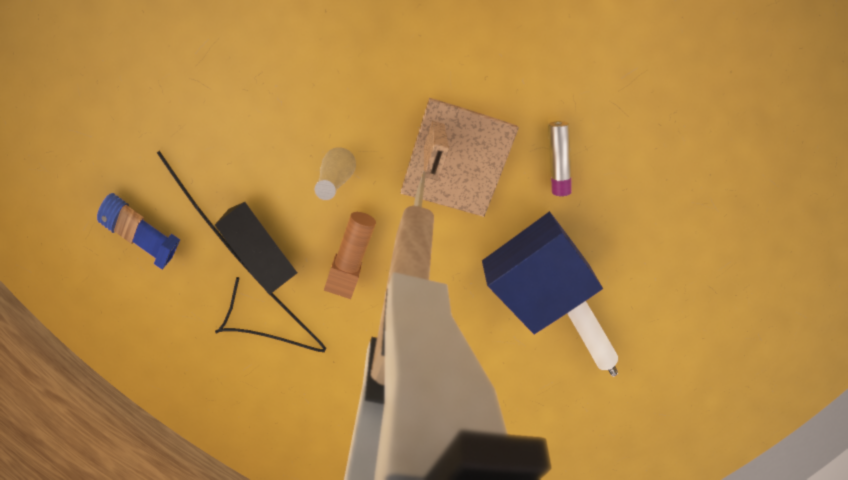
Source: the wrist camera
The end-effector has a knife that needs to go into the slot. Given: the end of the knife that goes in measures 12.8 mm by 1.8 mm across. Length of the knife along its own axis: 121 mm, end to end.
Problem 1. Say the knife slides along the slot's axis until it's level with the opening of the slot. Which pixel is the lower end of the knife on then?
(421, 178)
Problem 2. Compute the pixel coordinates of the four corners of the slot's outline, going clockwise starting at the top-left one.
(437, 150), (442, 151), (434, 175), (430, 173)
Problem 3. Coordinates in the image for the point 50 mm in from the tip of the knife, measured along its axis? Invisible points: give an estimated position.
(413, 237)
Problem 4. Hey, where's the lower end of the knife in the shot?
(421, 179)
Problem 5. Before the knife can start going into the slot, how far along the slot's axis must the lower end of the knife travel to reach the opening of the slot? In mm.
1.2 mm
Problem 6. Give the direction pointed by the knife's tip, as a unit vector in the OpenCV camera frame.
[0.07, -0.63, 0.77]
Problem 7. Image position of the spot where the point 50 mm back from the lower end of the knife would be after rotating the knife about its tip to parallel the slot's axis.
(420, 220)
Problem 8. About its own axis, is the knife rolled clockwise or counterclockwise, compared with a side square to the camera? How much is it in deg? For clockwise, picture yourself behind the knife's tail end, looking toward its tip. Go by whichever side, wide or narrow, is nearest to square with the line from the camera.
Clockwise, 9°
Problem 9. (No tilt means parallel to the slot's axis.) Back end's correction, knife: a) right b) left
a
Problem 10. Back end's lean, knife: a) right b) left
b
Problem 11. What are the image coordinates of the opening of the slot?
(436, 162)
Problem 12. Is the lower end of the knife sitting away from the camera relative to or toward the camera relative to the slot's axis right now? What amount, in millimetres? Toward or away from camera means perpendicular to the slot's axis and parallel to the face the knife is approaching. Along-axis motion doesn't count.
Away, 8.8 mm
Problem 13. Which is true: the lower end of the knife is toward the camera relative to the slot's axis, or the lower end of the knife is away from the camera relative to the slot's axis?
Away
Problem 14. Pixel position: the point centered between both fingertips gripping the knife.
(404, 320)
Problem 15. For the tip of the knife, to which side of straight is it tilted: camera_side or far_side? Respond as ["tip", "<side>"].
["tip", "camera_side"]
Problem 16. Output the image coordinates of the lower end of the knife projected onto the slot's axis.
(436, 163)
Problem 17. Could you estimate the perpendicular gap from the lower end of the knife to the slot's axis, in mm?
12.1 mm
